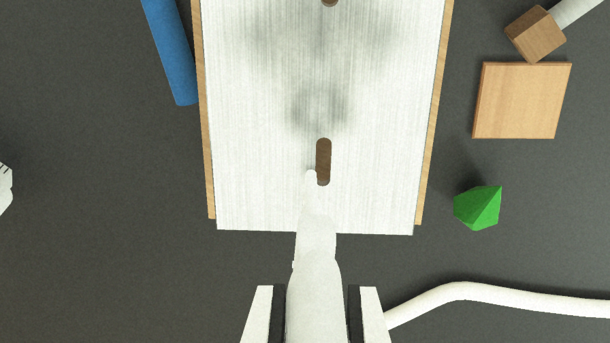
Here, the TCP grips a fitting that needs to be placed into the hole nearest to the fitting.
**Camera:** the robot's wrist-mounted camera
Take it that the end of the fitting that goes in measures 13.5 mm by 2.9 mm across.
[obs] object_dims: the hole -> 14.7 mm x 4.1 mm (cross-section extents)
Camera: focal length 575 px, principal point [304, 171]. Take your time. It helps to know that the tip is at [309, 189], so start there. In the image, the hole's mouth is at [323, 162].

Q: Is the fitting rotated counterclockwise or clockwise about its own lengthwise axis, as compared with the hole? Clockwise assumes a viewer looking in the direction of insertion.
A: clockwise
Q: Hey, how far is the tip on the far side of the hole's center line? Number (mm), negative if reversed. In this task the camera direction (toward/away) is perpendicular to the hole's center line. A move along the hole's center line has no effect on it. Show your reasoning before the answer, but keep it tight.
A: Tip at [309, 189], hole at [323, 162]
Gap along the axis ≈ 0.2 mm
Pushed straight in, it lands at [309, 189]
Its miss has a component of 27.2 px away from the camera
Scale that way ≈ 3.22 px/mm
Offset = 27.2 / 3.22 = 8.4 mm
Answer: 8.4
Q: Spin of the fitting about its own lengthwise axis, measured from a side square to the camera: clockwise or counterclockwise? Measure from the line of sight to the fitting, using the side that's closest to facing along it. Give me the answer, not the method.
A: clockwise
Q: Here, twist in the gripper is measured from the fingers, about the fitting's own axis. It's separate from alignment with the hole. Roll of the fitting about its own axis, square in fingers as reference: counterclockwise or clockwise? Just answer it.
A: clockwise
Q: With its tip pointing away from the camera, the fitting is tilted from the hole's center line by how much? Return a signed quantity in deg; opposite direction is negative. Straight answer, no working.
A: 0
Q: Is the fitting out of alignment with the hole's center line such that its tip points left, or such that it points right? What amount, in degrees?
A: left, 2°
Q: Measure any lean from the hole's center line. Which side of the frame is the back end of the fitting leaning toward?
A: Right
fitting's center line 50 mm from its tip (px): [314, 328]
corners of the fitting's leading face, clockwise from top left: [306, 169], [316, 170], [312, 209], [302, 208]
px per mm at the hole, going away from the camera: 3.3
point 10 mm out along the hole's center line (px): [323, 182]
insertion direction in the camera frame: [0.03, -0.51, 0.86]
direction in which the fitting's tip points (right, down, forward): [-0.01, -0.51, 0.86]
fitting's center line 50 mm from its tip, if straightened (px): [304, 328]
